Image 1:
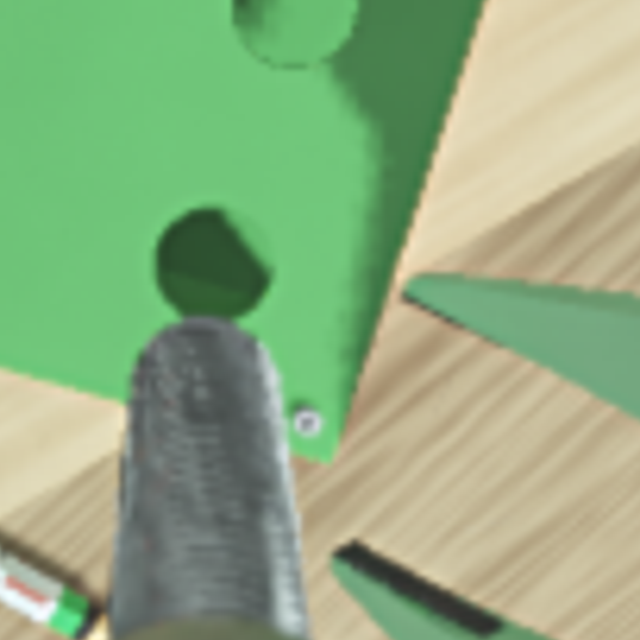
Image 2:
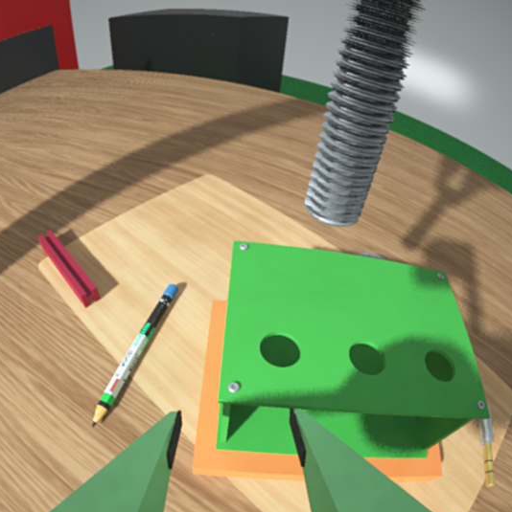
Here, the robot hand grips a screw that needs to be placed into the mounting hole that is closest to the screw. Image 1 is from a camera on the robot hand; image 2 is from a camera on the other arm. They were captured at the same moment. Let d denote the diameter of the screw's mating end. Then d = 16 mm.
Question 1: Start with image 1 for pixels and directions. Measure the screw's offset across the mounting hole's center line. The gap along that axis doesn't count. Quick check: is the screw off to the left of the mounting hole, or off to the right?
It's off to the left.
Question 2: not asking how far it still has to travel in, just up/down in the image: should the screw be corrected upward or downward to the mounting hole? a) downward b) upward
a
